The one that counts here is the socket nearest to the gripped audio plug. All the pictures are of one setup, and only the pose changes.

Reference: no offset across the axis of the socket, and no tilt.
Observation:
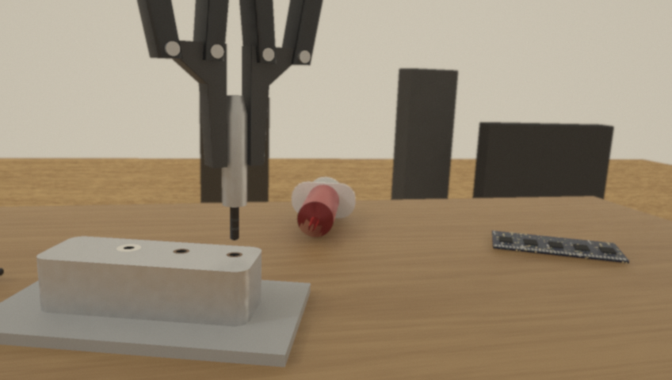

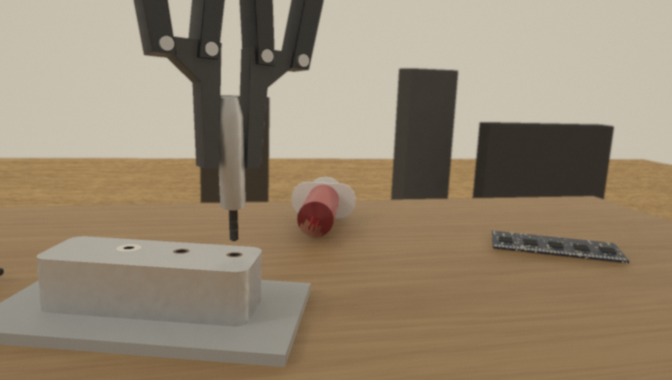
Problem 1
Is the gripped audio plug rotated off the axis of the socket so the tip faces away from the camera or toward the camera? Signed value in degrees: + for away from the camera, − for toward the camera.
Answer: 6
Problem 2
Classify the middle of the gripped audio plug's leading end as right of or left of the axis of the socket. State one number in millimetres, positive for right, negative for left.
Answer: -0.1
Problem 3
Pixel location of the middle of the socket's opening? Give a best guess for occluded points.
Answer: [234, 254]
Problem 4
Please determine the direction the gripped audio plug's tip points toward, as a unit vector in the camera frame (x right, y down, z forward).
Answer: [-0.03, 0.95, 0.31]

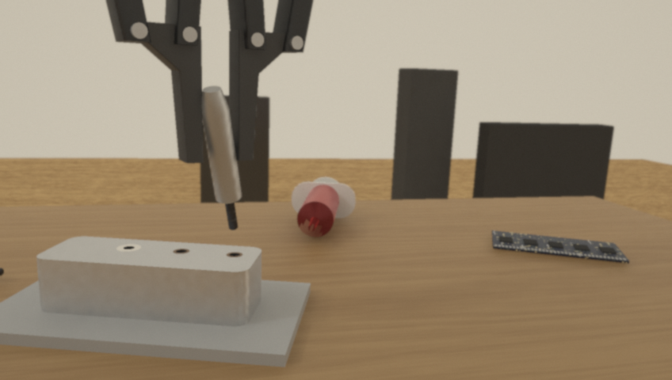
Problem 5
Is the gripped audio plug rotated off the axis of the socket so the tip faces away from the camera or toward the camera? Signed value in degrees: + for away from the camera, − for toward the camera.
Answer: 18
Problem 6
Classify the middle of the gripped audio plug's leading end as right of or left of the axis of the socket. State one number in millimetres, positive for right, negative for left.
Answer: -0.3
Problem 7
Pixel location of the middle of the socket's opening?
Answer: [234, 254]
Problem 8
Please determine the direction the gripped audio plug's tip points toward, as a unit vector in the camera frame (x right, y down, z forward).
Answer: [0.03, 0.86, 0.52]

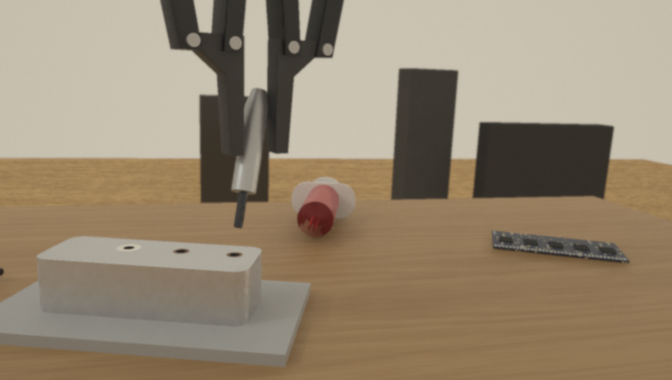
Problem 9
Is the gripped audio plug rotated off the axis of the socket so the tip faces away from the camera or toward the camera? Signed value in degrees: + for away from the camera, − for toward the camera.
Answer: -21
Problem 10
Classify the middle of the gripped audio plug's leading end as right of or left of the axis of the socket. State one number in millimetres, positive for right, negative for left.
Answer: 1.3
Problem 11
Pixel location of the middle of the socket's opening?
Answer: [234, 254]
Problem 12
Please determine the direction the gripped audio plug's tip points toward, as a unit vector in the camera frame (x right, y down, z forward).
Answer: [-0.12, 0.98, -0.18]
